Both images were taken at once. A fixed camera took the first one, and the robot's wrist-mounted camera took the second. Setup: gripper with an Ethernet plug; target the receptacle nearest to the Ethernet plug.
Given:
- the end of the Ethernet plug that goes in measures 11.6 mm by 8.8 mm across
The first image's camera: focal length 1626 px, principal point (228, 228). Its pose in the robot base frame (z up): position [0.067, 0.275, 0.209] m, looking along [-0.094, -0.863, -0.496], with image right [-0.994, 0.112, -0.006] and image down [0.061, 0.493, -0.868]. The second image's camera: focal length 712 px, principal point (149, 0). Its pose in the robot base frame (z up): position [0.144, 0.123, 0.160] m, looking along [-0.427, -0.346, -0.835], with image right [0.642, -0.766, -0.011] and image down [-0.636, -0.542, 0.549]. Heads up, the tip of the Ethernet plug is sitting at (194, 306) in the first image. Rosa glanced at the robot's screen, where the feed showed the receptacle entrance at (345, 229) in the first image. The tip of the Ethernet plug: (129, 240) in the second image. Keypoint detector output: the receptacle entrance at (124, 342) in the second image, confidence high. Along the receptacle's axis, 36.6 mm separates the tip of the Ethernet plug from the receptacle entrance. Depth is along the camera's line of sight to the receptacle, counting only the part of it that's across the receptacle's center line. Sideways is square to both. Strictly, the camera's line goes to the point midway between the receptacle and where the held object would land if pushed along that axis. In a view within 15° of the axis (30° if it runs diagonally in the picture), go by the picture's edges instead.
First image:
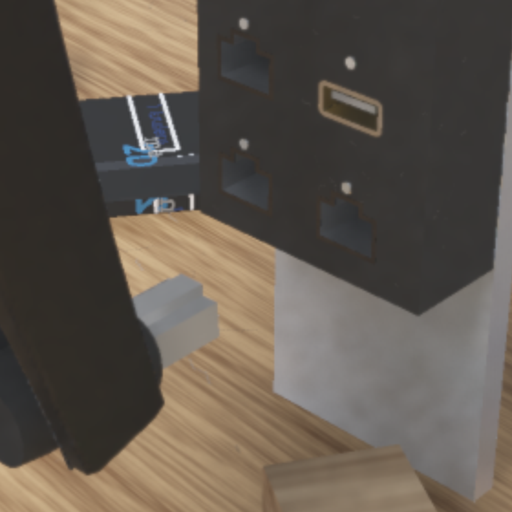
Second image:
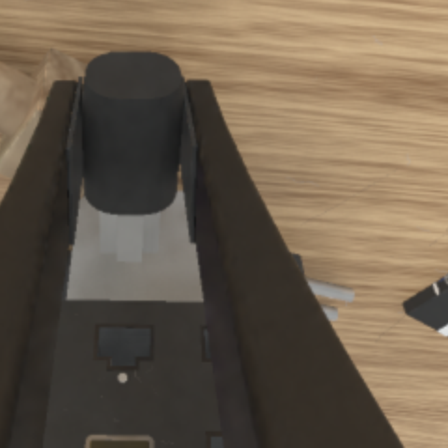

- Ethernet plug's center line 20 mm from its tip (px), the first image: (103, 357)
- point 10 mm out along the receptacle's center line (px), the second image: (123, 316)
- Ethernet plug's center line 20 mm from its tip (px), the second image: (130, 169)
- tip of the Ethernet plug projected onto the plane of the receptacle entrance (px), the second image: (129, 342)
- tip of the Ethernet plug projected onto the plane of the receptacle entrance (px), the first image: (340, 226)

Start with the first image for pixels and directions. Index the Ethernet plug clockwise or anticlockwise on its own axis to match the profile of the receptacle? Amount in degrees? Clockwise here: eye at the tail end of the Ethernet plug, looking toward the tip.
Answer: 2 deg clockwise

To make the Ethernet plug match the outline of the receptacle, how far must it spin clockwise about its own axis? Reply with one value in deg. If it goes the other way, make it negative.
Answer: +2

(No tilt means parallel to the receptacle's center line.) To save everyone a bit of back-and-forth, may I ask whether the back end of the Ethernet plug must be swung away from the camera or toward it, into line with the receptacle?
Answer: Toward

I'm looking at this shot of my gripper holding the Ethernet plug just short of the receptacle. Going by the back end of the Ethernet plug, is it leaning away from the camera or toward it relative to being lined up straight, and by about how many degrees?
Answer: Away from the camera, 2°

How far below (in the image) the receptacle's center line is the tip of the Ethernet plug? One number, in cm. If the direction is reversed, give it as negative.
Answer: -0.09

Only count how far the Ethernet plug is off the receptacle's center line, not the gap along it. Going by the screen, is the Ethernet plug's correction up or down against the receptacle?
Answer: The correction is down on the screen.

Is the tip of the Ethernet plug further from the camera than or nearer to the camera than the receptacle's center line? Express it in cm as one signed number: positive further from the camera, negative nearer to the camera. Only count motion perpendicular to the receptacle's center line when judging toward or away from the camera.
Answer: +0.10
